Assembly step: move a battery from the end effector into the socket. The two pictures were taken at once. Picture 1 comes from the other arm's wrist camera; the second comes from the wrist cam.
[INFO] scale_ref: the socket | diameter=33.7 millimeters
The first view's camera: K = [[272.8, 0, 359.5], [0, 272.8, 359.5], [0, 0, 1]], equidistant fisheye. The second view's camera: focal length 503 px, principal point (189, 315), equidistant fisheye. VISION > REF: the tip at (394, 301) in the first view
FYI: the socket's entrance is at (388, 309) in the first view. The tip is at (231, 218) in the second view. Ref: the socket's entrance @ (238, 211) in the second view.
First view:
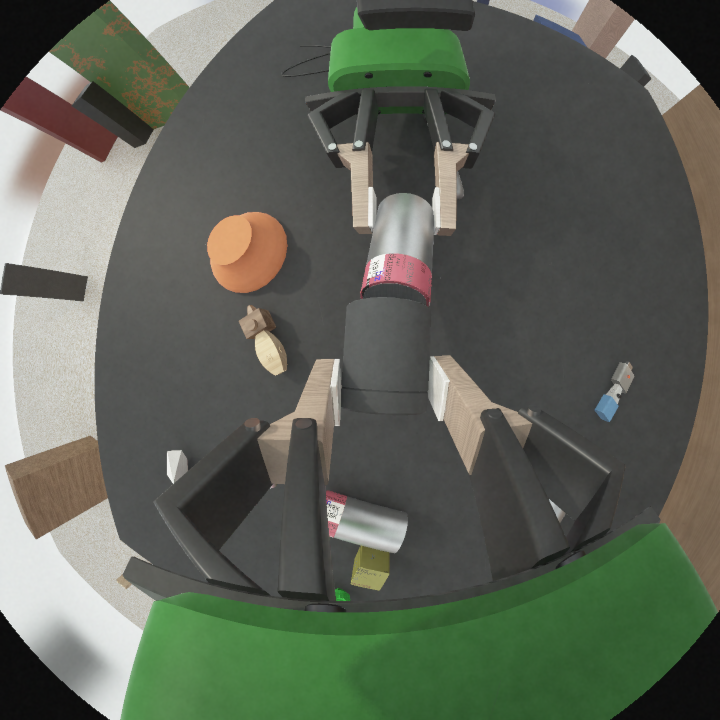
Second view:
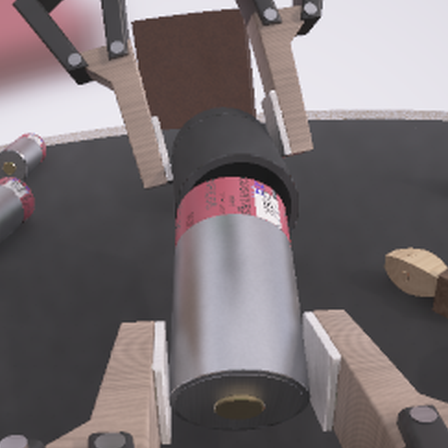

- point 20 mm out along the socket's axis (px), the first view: (390, 269)
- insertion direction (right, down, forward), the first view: [-0.06, 1.00, -0.06]
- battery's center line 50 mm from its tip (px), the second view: (237, 363)
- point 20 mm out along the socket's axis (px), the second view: (247, 247)
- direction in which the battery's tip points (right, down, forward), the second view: [0.02, -0.82, 0.57]
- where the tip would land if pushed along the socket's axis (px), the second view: (229, 211)
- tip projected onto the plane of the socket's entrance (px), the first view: (394, 309)
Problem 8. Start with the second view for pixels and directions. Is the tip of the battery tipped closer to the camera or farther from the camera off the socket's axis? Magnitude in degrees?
closer, 13 degrees
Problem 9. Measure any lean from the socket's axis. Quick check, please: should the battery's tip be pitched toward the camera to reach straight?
No
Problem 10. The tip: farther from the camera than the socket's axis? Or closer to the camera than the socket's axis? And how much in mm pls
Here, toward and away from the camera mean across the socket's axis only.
closer, 1 mm
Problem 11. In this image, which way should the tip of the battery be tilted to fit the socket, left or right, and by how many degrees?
Left, 7 degrees
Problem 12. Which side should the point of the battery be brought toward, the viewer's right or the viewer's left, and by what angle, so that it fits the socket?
The viewer's left, 7°
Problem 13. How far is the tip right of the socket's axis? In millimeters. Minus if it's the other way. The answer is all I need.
-3
